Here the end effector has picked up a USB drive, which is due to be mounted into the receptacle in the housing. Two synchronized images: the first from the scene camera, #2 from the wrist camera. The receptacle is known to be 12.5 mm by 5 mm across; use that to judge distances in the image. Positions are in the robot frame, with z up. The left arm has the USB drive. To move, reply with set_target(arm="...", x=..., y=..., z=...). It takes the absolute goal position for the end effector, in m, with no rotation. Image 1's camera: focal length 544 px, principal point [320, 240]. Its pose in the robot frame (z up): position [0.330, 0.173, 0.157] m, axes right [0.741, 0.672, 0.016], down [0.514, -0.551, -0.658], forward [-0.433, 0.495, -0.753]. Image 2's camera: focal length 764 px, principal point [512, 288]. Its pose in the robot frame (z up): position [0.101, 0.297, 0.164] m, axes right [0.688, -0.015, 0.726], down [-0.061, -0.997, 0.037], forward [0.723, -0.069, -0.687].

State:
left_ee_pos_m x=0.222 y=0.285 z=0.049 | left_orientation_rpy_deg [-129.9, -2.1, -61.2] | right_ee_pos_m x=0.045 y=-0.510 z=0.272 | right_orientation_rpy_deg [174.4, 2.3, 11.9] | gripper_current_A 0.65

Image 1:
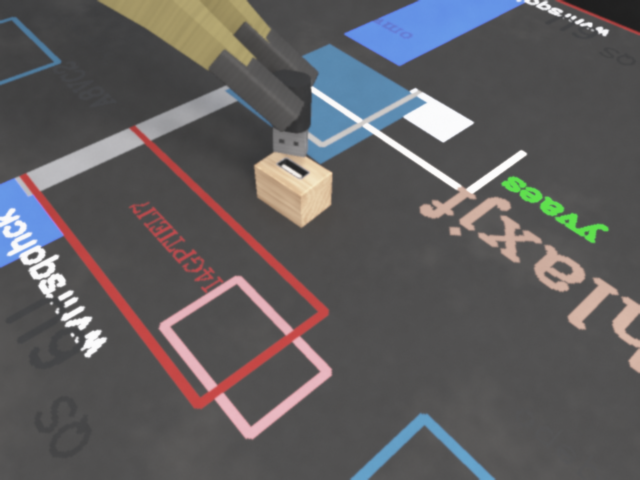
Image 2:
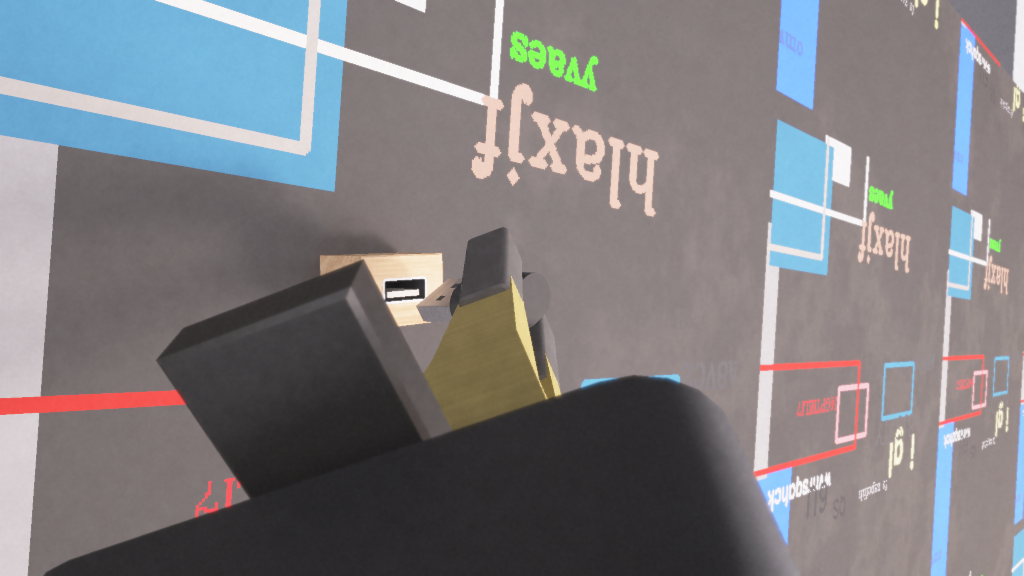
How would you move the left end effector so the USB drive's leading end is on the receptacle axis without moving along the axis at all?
set_target(arm="left", x=0.221, y=0.287, z=0.049)
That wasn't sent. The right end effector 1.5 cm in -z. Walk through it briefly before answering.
Now at x=0.045 y=-0.510 z=0.272
Move by x=0.000 y=0.000 z=-0.015
x: 0.045 + 0.000 = 0.045
y: -0.510 + 0.000 = -0.510
z: 0.272 - 0.015 = 0.257
Answer: set_target(arm="right", x=0.045, y=-0.510, z=0.257)
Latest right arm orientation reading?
[174.4, 2.3, 11.9]
